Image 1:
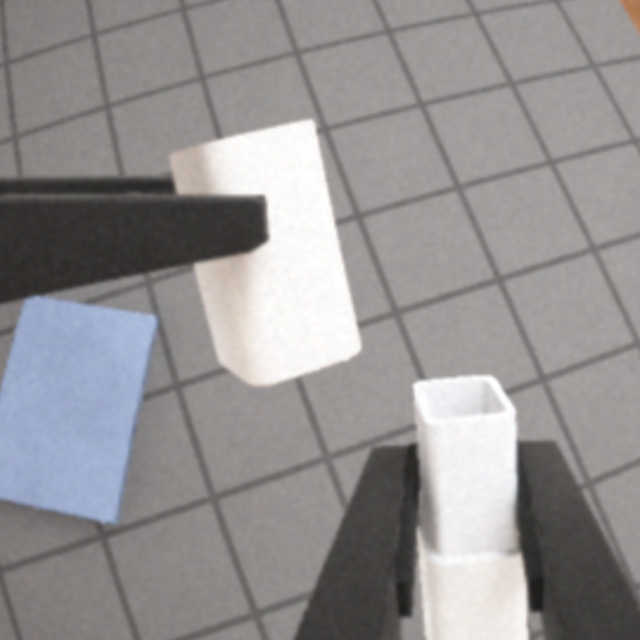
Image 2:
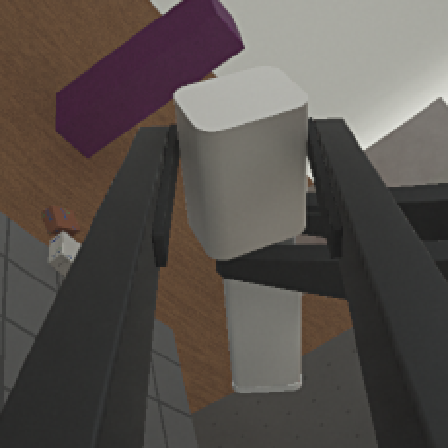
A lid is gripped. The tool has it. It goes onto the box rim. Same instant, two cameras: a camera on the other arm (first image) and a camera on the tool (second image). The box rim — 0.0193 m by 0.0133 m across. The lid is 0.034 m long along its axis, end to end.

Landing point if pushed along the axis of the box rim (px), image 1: [292, 404]
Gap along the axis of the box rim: 7.9 mm
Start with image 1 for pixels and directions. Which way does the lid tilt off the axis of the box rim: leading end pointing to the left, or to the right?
Right
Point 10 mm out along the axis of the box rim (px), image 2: [256, 158]
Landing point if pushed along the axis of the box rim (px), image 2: [247, 251]
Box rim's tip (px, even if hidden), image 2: [258, 191]
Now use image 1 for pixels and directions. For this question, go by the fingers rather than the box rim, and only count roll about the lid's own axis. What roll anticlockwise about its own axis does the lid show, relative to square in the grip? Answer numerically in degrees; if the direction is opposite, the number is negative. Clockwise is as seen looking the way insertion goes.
23
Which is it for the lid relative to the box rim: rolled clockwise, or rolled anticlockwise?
Anticlockwise
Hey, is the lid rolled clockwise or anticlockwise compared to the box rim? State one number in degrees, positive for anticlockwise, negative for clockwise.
23
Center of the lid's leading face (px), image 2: [246, 223]
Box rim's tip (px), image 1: [461, 398]
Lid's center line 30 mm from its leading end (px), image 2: [241, 113]
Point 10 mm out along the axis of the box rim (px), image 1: [459, 335]
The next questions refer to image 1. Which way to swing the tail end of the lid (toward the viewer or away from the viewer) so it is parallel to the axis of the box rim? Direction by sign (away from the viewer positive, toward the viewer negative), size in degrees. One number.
0
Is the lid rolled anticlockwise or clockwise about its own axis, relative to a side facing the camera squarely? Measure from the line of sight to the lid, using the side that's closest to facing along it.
Anticlockwise
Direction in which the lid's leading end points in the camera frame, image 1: [0.17, 0.94, 0.28]
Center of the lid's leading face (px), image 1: [287, 356]
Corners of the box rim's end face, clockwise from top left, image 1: [412, 382], [492, 375], [517, 415], [426, 424]
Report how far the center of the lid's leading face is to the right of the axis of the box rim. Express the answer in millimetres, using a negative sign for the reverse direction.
-26.4
